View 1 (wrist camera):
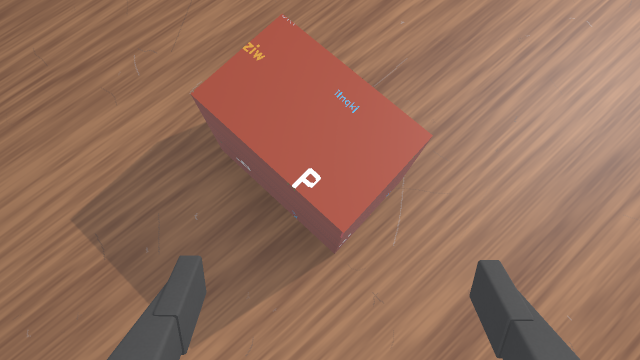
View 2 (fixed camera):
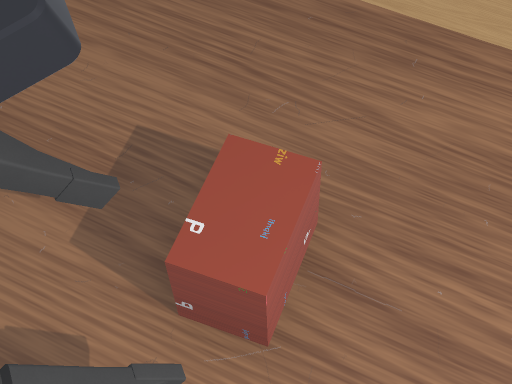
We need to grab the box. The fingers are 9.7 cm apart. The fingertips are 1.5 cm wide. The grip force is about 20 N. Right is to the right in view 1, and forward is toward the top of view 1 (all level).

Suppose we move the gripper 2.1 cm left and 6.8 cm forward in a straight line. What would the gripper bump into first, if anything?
The box
